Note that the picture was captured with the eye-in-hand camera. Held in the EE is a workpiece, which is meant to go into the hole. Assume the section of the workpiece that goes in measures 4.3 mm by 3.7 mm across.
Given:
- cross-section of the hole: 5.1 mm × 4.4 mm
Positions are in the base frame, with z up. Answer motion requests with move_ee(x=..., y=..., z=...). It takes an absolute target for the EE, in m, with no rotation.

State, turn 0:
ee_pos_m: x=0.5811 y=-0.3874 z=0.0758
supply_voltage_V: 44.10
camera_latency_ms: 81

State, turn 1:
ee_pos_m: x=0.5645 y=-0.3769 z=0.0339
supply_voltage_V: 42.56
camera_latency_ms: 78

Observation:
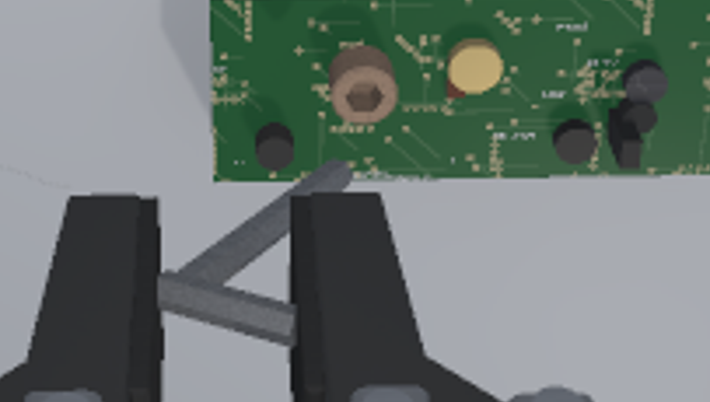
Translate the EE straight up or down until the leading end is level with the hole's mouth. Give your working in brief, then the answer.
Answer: Now at x=0.5645 y=-0.3769 z=0.0339
Move by x=0.0000 y=0.0000 z=-0.0086
x: 0.5645 + 0.0000 = 0.5645
y: -0.3769 + 0.0000 = -0.3769
z: 0.0339 - 0.0086 = 0.0253
Final answer: move_ee(x=0.5645, y=-0.3769, z=0.0253)

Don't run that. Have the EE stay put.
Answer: move_ee(x=0.5645, y=-0.3769, z=0.0339)

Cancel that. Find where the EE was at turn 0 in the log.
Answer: x=0.5811 y=-0.3874 z=0.0758
